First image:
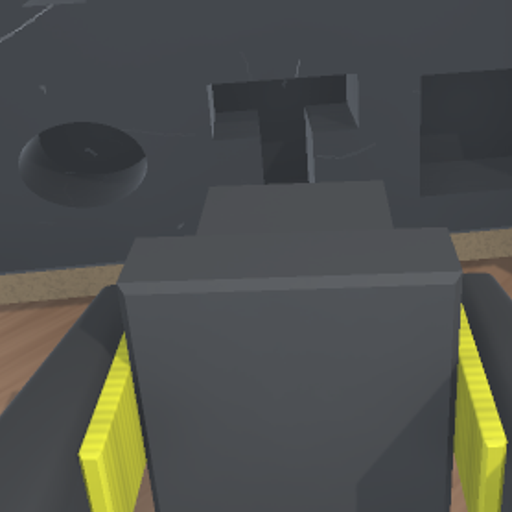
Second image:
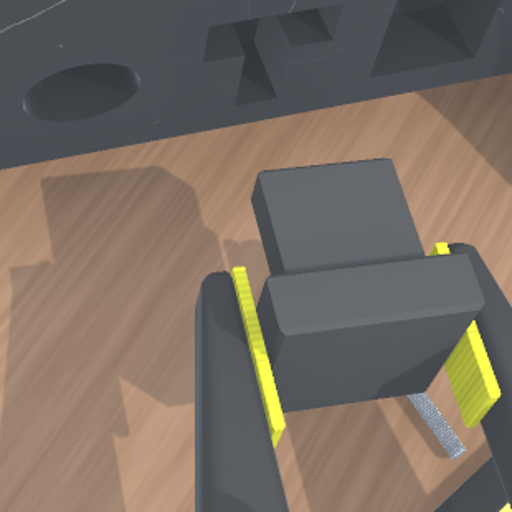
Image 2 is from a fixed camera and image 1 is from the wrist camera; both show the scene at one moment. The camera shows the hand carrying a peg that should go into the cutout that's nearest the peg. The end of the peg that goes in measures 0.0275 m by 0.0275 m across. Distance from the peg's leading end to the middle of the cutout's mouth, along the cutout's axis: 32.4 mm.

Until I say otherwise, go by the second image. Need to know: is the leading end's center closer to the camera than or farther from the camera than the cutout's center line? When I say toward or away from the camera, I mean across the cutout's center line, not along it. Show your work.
The second image: leading end at [310, 198], cutout at [266, 60]
The first image: leading end at [300, 254], cutout at [287, 149]
Let g be the gap along the axis, d the offset away from the second image's camera, and s the offset to the right in the second image
s ≈ -2.8 mm
In the second image it looks 29.7 mm out along the axis: 0.82 g + 0.57 d = 29.7
In the first image it looks 17.7 mm out along the axis: 0.38 g + 0.89 d - 0.26 s = 17.7
Solving: g = 32.7 mm, d = 5.1 mm
So: farther
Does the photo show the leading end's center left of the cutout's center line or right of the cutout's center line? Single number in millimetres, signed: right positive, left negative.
-2.8
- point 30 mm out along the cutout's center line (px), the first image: [300, 216]
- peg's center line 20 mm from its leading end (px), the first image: [298, 327]
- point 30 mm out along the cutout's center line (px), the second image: [314, 172]
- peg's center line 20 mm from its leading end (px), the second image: [335, 283]
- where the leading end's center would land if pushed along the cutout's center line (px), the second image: [259, 78]
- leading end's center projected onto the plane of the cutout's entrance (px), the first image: [286, 176]
